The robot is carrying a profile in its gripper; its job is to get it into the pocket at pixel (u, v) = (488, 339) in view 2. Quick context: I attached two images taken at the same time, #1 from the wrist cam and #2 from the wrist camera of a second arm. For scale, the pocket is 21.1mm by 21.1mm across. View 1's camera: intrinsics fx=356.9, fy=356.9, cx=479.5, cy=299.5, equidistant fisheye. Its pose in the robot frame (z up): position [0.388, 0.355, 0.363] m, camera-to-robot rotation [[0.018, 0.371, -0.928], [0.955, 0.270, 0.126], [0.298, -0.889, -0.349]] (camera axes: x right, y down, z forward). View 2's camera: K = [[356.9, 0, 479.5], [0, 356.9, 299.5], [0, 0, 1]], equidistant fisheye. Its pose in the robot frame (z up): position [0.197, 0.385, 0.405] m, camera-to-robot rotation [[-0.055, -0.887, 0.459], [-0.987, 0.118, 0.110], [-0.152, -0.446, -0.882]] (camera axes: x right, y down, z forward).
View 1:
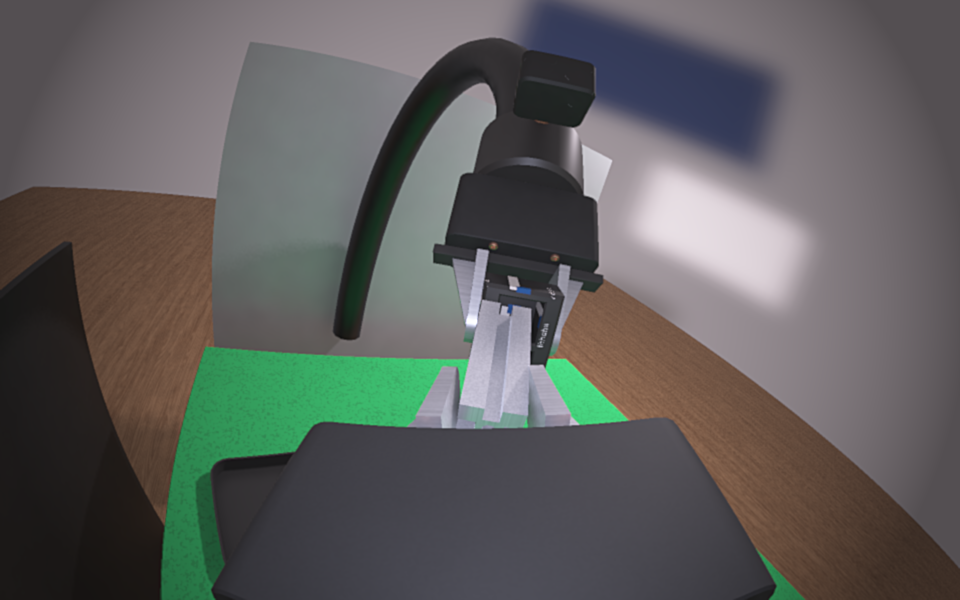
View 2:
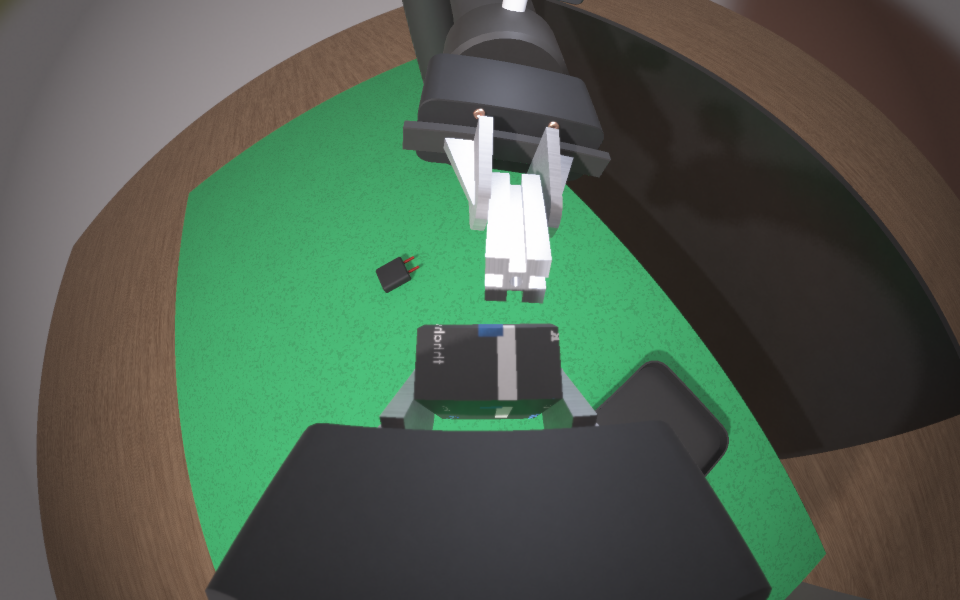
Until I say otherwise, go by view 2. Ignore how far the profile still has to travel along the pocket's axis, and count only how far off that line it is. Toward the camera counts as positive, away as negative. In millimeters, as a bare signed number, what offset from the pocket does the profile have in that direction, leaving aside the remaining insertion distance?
3.7

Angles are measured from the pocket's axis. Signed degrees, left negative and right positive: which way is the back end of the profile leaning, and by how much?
+2°

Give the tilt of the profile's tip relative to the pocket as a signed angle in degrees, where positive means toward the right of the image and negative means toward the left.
-2°

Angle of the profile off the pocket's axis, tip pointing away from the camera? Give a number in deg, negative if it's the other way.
-18

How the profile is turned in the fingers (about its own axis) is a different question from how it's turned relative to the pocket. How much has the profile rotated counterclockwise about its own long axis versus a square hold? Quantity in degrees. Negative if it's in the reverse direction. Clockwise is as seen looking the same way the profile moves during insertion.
-9

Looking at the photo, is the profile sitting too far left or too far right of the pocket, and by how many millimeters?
Too far right, 9.2 mm

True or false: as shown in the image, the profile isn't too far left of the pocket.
True
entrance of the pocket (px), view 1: (518, 320)
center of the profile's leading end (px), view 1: (502, 323)
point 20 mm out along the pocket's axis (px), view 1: (521, 338)
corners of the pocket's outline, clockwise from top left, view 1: (500, 295), (545, 303), (534, 344), (492, 337)
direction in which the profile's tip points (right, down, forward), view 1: [0.13, -0.56, 0.82]
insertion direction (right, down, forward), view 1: [0.03, -0.31, 0.95]
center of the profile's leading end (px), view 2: (516, 281)
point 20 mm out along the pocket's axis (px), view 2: (488, 281)
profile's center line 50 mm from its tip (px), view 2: (514, 197)
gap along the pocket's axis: 17.8 mm
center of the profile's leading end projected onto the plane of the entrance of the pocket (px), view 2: (518, 334)
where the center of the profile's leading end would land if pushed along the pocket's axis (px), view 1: (501, 309)

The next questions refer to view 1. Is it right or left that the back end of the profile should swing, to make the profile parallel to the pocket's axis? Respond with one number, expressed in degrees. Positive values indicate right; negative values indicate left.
+9

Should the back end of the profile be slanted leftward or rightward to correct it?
It should be slanted rightward.
